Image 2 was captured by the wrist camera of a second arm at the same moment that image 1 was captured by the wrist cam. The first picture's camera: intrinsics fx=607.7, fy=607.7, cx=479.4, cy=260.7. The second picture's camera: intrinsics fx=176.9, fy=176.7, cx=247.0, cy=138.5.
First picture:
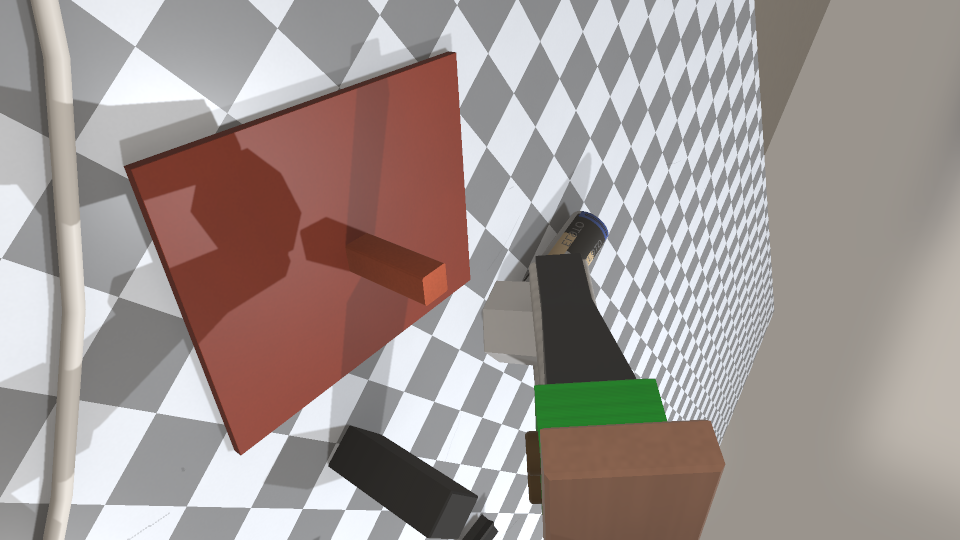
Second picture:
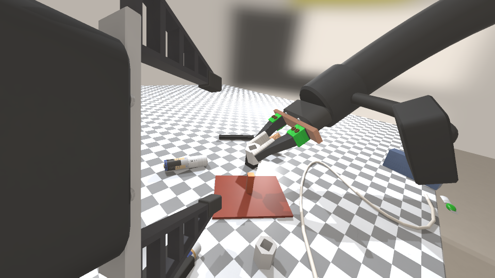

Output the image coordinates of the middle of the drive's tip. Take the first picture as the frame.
(435, 284)

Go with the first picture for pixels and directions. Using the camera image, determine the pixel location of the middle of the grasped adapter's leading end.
(496, 321)

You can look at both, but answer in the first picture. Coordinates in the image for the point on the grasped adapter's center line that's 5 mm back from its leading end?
(515, 323)

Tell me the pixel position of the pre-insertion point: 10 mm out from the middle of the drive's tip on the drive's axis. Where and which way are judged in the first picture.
(463, 296)

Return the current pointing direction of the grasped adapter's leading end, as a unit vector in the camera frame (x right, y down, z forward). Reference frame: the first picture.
[-0.92, -0.02, 0.40]

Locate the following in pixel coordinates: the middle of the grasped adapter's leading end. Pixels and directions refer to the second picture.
(255, 160)

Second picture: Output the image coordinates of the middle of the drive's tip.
(250, 174)

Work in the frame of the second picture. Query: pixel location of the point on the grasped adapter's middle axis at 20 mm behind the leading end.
(253, 149)

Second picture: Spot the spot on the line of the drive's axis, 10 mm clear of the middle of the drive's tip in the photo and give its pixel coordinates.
(251, 168)

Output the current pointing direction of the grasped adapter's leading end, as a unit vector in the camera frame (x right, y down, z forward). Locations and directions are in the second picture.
[0.18, 0.81, 0.56]

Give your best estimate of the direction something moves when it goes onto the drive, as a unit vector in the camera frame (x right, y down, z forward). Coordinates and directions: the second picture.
[-0.10, 0.91, 0.40]

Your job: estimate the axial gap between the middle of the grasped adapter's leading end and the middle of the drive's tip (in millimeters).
23.7 mm

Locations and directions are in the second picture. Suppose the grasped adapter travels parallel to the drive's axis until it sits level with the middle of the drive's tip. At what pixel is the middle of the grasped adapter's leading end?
(253, 174)

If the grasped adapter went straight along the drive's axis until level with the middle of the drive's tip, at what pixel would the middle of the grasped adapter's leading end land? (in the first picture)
(426, 291)

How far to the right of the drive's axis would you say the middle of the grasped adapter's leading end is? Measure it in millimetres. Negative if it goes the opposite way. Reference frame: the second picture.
3.5

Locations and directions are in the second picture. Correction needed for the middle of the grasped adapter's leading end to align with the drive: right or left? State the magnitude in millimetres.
Left, 3.5 mm

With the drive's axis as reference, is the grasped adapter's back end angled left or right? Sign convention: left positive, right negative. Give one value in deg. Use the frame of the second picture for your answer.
14

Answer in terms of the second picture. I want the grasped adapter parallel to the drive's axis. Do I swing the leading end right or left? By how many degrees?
Left, 14°

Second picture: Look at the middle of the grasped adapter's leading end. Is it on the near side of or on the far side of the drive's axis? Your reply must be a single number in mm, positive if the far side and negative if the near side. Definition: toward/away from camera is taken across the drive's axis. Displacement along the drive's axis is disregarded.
0.9

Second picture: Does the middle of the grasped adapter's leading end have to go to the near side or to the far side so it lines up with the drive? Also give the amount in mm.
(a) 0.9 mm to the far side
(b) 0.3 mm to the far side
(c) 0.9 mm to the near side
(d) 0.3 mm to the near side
c

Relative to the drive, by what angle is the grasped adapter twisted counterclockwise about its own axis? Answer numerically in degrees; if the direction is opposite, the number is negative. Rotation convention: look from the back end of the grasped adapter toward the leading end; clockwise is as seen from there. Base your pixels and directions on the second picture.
8

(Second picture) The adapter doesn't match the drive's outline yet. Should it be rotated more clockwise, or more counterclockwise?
It should be rotated more clockwise.

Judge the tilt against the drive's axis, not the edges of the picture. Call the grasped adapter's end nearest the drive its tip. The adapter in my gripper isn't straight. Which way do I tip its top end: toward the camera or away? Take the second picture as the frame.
Away from the camera.

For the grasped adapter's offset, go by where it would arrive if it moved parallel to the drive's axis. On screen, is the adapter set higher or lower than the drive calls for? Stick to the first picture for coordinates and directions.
lower

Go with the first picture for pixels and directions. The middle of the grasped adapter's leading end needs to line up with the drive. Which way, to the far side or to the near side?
Far side

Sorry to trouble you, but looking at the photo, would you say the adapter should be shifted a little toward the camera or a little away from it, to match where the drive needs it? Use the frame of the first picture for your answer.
away

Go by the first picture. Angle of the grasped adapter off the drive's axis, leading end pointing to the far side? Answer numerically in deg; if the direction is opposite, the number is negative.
-6

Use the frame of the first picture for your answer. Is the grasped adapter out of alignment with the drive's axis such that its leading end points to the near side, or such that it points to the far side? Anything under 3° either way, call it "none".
Near side
